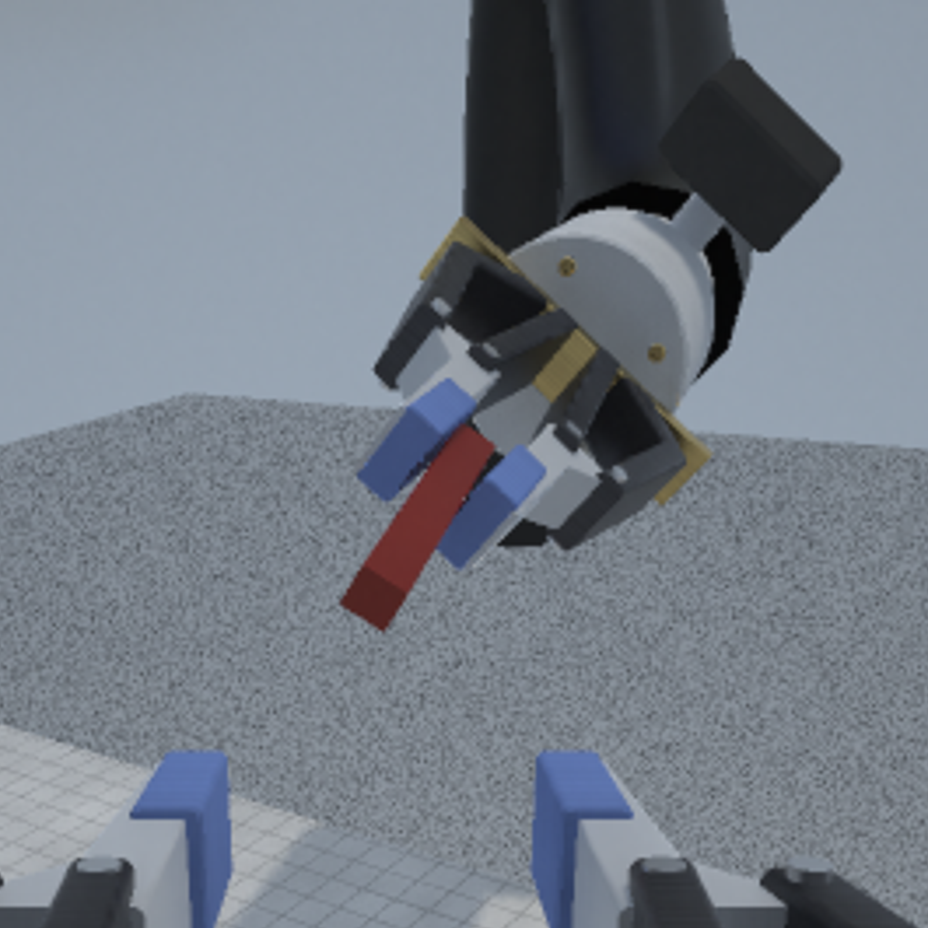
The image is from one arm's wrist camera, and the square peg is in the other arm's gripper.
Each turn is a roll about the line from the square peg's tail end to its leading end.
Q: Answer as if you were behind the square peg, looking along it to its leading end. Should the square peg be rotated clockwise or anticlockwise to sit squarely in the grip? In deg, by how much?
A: anticlockwise, 7°

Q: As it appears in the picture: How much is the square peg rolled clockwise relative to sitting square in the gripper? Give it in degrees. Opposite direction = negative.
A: -7
